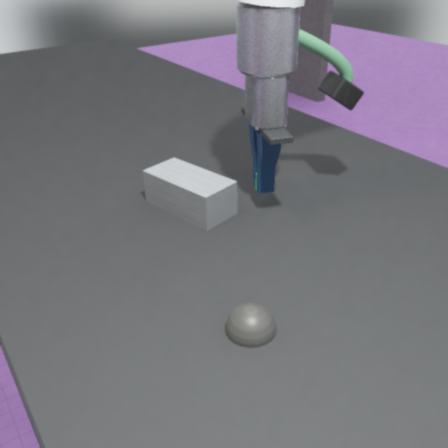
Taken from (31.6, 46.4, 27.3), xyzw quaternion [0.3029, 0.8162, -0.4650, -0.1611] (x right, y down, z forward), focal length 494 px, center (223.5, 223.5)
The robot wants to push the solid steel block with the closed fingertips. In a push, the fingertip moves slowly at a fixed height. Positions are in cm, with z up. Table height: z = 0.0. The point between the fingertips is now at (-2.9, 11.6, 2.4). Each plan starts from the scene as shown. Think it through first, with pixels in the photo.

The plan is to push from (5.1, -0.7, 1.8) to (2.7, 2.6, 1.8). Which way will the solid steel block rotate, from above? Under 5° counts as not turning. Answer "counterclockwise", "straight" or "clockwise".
Center of mass: (189, 191)
Path: (142, 178) to (175, 181)
Looking along the push, its line passes 2.5 cm left of the center of mass.
Pushing on the left turns it clockwise.
Answer: clockwise

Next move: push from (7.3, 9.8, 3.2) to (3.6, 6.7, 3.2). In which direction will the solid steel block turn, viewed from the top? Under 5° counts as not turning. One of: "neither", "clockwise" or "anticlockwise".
Center of mass: (189, 191)
Path: (179, 206) to (189, 184)
Looking along the push, its line passes 0.2 cm right of the center of mass.
The fingertip meets that side 33° from head-on, so it slides along it, and the force ends up right of the center of mass.
That turns it counterclockwise.
Answer: anticlockwise

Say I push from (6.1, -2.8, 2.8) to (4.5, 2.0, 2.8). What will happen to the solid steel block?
Center of mass: (189, 191)
Path: (125, 168) to (159, 177)
The line of the push goes through the center of mass.
That leaves almost no lever to turn it.
Answer: It slides along with almost no turn.

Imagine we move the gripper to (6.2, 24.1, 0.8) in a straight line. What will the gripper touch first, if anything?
Path of the gripper's tip: (263, 188) to (288, 287)
Height above the table: 2.4 cm to 0.8 cm
Nothing is in the way.
Answer: Nothing

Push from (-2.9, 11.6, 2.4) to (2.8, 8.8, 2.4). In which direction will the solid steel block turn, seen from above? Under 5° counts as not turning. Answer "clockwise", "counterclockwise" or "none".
Center of mass: (189, 191)
Path: (263, 188) to (207, 195)
Looking along the push, its line passes 2.3 cm left of the center of mass.
Pushing on the left turns it clockwise.
Answer: clockwise

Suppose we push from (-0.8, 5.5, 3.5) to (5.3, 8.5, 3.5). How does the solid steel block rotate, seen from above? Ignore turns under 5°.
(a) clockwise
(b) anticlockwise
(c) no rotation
Center of mass: (189, 191)
Path: (213, 168) to (186, 193)
Looking along the push, its line passes 1.3 cm left of the center of mass.
Pushing on the left turns it clockwise.
Answer: a

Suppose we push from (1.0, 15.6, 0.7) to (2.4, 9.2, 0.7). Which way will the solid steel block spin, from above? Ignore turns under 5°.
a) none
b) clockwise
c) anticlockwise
Center of mass: (189, 191)
Path: (262, 228) to (213, 210)
The line of the push goes through the center of mass.
That leaves almost no lever to turn it.
Answer: a

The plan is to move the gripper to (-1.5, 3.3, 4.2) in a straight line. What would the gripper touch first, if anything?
Path of the gripper's tip: (263, 188) to (206, 155)
Height above the table: 2.4 cm to 4.2 cm
Nothing is in the way.
Answer: Nothing
